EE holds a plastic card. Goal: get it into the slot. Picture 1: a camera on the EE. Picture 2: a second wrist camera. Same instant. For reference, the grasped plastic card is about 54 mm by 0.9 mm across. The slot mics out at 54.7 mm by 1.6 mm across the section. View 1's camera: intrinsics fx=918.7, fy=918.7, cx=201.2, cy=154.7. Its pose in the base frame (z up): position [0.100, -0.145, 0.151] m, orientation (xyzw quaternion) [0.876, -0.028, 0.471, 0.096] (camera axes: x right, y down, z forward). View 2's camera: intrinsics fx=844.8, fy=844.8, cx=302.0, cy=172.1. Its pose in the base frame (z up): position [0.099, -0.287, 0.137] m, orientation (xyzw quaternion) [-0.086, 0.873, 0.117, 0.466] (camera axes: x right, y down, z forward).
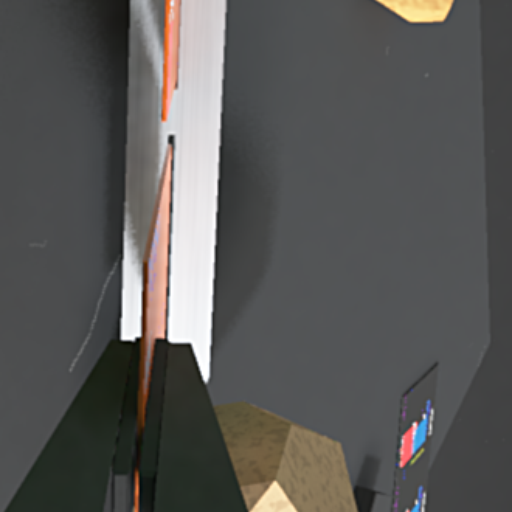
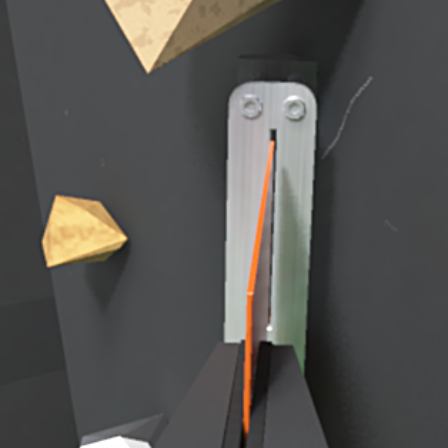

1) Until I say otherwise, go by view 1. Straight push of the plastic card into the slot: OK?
Yes. It's lined up and straight, so push it straight in.
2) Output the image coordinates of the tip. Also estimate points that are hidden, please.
(165, 259)
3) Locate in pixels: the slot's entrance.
(167, 246)
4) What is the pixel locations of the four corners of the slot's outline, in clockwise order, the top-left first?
(167, 137), (174, 137), (166, 350), (160, 350)
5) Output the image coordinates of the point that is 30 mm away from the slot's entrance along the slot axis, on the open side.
(161, 288)
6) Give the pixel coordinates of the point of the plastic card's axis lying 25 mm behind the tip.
(160, 296)
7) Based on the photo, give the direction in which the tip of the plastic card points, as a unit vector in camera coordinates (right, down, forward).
[0.00, -0.19, 0.98]
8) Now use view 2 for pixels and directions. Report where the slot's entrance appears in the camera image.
(270, 232)
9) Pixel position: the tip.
(268, 246)
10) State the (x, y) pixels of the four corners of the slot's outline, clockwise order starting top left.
(270, 132), (277, 133), (270, 325), (264, 325)
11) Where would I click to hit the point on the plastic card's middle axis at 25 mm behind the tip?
(264, 288)
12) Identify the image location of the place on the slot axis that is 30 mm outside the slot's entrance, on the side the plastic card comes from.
(265, 279)
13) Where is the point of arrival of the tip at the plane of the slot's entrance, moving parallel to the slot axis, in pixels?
(270, 232)
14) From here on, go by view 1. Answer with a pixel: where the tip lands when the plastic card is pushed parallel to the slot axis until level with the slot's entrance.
(167, 246)
